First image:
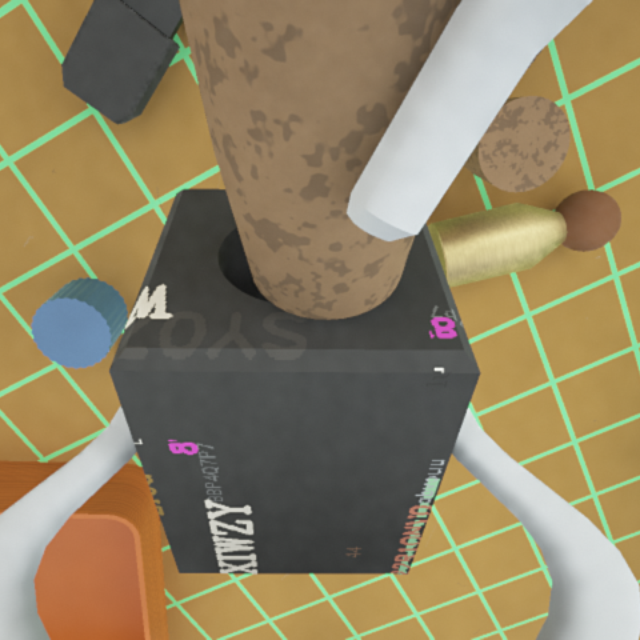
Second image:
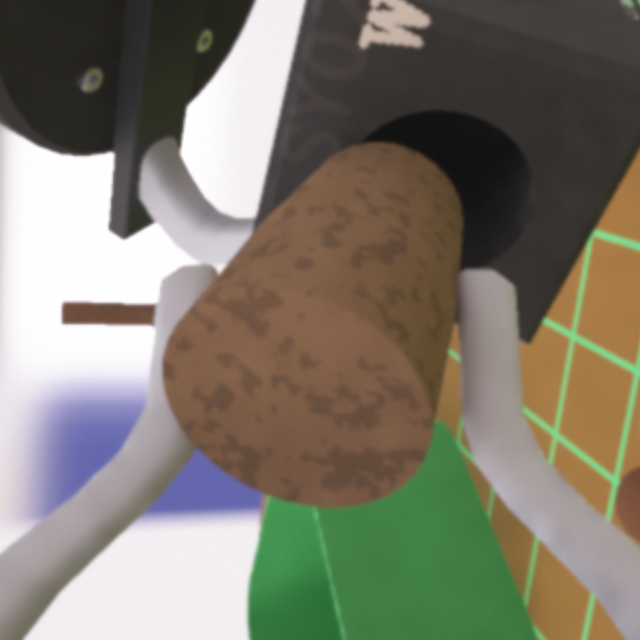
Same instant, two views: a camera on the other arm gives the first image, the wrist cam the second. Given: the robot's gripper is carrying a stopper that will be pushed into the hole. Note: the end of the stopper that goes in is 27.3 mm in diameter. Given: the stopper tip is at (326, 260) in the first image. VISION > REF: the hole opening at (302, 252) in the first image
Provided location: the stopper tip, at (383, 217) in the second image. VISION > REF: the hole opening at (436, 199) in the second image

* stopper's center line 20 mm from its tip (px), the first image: (327, 143)
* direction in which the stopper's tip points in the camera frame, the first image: [0.03, 0.62, 0.78]
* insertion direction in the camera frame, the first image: [-0.01, 0.75, 0.66]
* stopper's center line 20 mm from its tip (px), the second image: (347, 291)
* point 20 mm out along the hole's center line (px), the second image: (433, 284)
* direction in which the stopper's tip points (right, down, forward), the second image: [0.25, -0.54, 0.80]
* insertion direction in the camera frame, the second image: [0.10, -0.63, 0.77]
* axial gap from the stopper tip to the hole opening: 3.1 mm
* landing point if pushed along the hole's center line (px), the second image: (384, 205)
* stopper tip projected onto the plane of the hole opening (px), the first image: (325, 277)
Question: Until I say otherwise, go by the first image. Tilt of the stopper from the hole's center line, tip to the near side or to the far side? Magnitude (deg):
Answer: 10.3 deg to the far side
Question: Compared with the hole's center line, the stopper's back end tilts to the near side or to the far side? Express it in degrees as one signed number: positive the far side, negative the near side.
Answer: -10.3
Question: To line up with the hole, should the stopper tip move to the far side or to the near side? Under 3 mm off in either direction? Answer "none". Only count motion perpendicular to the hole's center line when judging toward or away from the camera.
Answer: far side
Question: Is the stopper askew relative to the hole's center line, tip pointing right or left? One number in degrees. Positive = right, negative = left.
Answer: 2.1
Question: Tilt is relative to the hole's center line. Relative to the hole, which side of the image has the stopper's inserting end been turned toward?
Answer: Right
